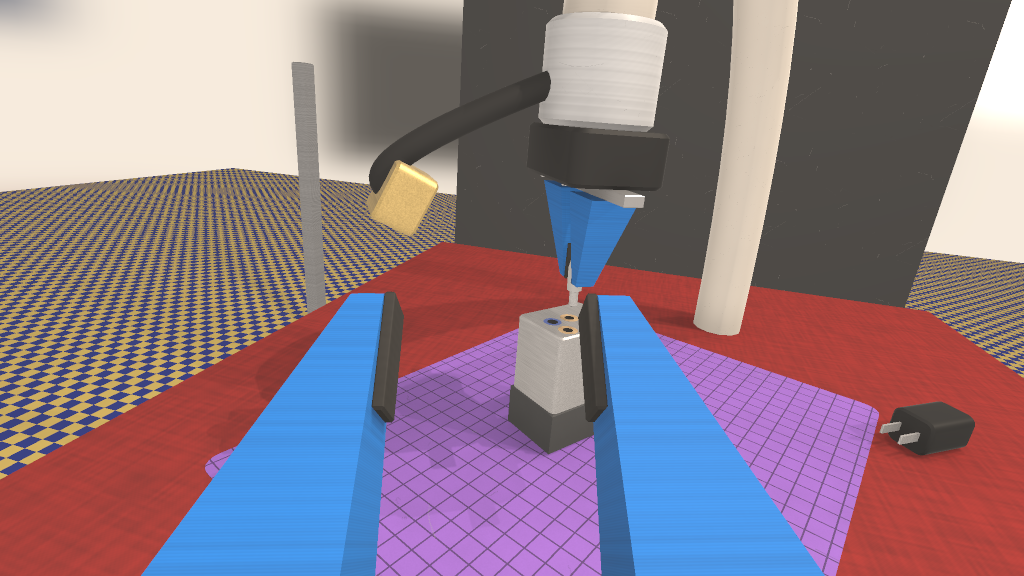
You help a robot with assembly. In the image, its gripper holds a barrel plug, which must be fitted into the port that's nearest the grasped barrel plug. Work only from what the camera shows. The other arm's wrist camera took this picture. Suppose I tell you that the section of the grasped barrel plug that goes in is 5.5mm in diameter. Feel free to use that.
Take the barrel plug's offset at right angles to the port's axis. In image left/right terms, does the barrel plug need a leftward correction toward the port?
Yes
